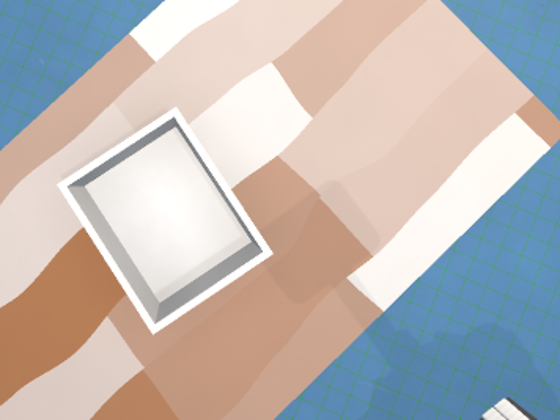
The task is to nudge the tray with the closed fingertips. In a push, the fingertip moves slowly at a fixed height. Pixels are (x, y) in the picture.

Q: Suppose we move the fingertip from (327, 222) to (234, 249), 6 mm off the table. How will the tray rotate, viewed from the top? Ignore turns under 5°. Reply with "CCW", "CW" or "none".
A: CW
